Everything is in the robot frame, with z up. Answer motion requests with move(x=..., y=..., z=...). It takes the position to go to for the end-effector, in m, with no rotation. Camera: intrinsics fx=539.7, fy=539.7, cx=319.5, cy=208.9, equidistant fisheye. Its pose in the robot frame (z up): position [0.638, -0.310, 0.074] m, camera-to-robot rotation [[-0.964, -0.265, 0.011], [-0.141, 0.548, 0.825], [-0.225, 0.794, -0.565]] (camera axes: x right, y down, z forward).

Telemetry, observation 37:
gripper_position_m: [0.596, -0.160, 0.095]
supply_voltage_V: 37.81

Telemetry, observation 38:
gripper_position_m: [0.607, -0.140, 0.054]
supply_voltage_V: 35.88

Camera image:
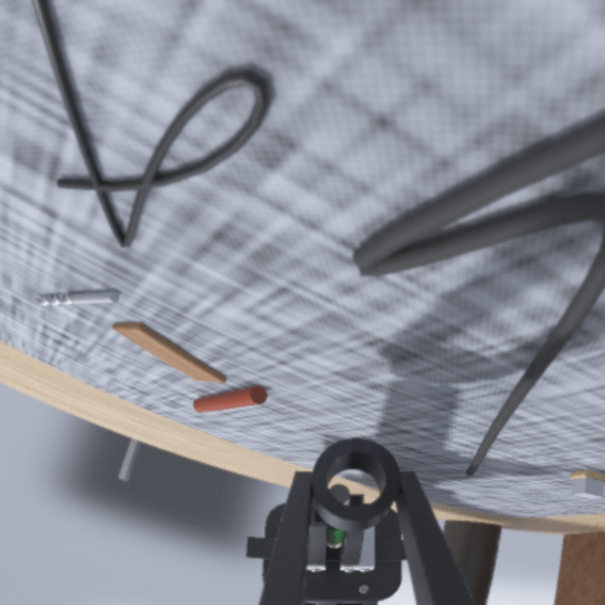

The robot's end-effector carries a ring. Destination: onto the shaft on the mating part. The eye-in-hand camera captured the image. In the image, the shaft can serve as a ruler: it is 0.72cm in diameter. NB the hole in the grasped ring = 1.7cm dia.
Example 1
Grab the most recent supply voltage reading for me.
35.88 V
